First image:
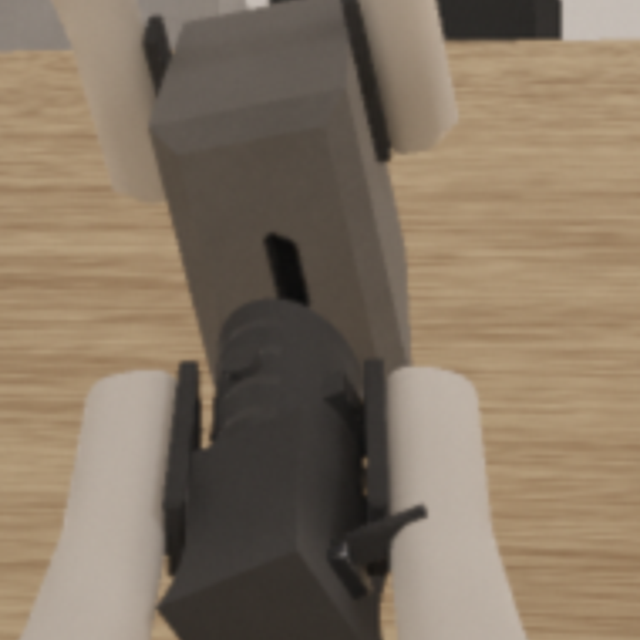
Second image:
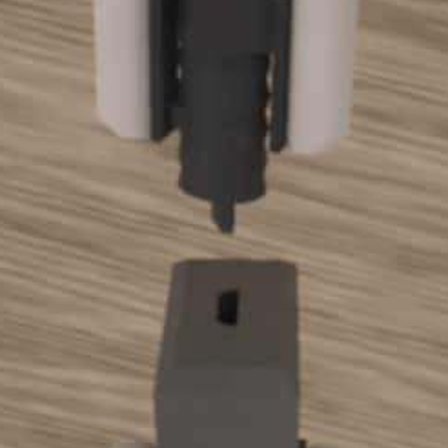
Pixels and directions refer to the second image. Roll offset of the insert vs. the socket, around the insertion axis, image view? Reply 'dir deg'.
ccw 16

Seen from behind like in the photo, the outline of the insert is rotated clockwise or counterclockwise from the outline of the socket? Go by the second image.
counterclockwise

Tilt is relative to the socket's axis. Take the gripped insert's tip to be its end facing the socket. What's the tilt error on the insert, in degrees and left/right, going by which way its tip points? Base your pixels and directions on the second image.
2° left

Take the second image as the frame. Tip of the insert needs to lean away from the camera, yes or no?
Yes

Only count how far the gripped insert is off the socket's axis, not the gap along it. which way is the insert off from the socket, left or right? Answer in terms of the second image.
left

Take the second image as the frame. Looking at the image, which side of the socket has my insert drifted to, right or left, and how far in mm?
Left, 0.6 mm
